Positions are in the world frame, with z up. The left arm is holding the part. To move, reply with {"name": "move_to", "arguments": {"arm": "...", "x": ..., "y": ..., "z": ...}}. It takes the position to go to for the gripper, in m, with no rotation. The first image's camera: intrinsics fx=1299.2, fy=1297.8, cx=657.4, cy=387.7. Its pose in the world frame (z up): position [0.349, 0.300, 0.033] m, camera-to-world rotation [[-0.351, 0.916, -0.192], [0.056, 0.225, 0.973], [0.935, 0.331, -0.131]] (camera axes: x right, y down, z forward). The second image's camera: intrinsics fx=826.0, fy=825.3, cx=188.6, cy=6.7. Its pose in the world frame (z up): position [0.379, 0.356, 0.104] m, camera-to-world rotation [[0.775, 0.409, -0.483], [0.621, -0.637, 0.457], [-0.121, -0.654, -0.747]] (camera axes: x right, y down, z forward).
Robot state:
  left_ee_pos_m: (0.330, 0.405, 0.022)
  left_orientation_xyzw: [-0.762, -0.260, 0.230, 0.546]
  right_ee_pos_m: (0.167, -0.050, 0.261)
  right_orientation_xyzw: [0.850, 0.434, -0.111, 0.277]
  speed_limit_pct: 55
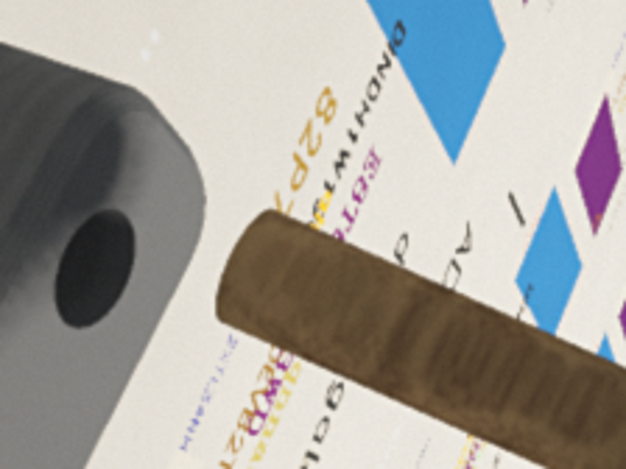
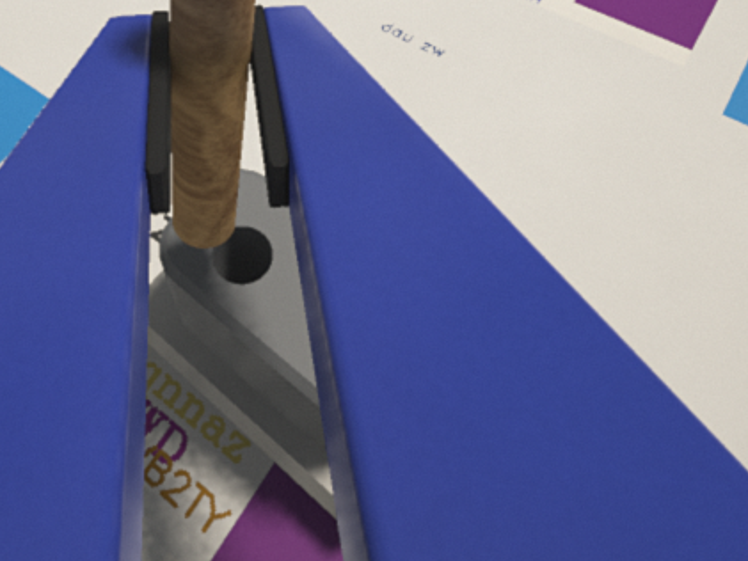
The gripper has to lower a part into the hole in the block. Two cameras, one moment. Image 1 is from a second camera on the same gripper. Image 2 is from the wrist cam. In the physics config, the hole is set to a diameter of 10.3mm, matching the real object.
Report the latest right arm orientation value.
[0.850, 0.434, -0.111, 0.277]
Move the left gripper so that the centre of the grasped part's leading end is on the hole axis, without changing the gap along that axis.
{"name": "move_to", "arguments": {"arm": "left", "x": 0.334, "y": 0.408, "z": 0.022}}
